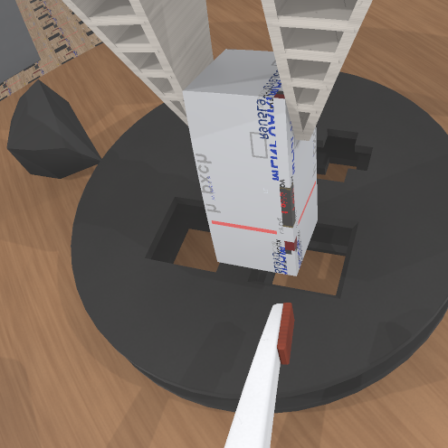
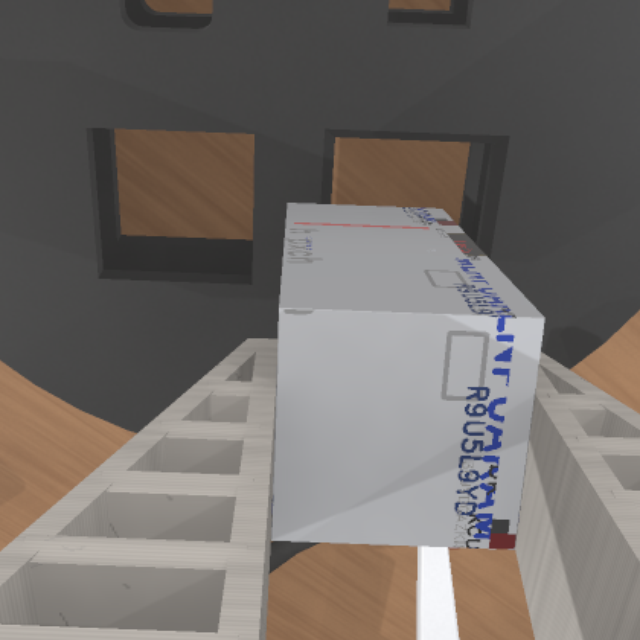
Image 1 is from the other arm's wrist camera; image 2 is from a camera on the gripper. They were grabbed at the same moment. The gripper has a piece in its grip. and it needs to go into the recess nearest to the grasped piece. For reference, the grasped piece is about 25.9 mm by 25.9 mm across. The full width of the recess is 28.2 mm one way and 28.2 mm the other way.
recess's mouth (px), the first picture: x=304, y=250
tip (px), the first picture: x=269, y=240
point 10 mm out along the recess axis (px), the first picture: x=302, y=234
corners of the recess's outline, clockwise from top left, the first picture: x=277, y=213, x=352, y=225, x=335, y=292, x=254, y=278
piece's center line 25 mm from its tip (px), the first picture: x=261, y=178
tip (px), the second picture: x=360, y=280
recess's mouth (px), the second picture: x=408, y=218
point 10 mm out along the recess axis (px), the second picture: x=414, y=240
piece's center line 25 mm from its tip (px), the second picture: x=372, y=326
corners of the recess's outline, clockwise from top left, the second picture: x=335, y=140, x=496, y=146, x=474, y=290, x=326, y=284
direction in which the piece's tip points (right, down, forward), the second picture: [0.01, -0.28, 0.96]
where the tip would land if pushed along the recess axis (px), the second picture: x=355, y=249
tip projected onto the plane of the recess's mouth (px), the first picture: x=274, y=261
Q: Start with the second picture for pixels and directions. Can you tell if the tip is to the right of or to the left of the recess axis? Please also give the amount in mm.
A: 10.5 mm left
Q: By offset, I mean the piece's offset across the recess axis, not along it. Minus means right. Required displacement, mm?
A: -10.5 mm
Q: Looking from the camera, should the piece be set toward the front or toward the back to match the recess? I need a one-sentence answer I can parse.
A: It should be set toward the front.
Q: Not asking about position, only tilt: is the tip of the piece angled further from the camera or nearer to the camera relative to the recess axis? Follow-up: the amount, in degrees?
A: 10.4° further
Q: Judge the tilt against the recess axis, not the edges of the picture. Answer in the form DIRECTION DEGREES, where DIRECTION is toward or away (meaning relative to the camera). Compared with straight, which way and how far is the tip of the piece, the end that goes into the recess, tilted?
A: away 10.4
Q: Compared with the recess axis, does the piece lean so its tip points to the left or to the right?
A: left
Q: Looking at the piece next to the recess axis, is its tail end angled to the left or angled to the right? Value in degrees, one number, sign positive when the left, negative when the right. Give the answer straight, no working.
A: -3.0
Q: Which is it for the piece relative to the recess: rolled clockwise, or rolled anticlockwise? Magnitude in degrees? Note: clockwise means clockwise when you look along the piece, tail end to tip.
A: 0.0°
